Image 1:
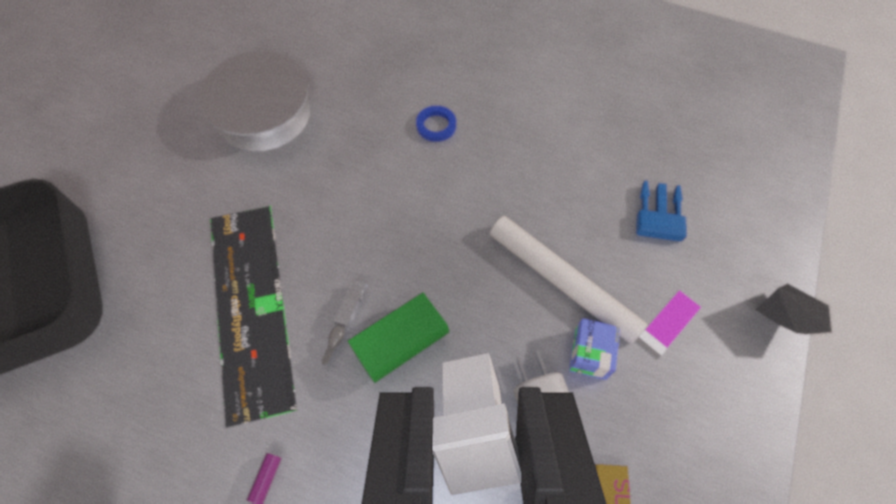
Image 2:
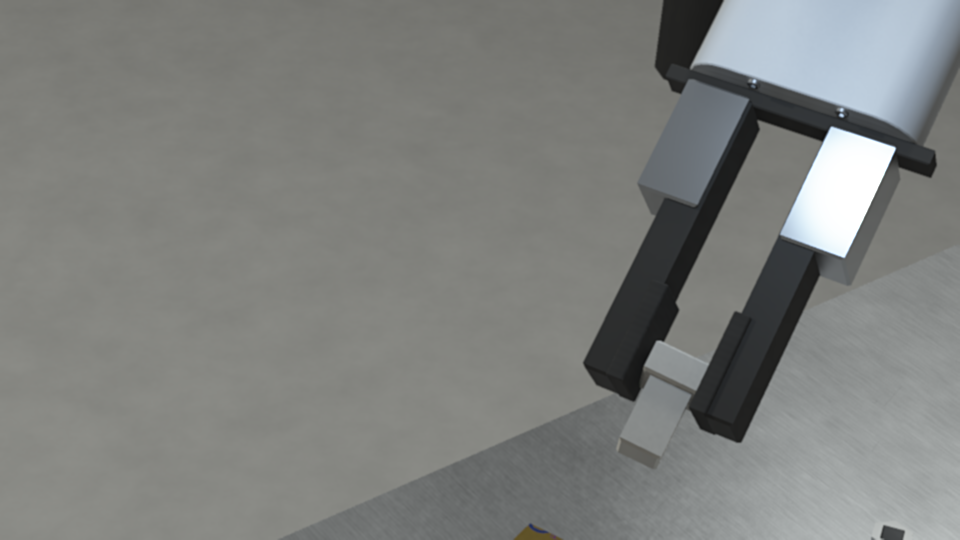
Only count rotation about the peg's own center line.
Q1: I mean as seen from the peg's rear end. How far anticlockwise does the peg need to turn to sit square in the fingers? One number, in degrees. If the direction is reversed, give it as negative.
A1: -15
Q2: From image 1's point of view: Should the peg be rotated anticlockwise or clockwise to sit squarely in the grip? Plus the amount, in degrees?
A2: Clockwise, 15°
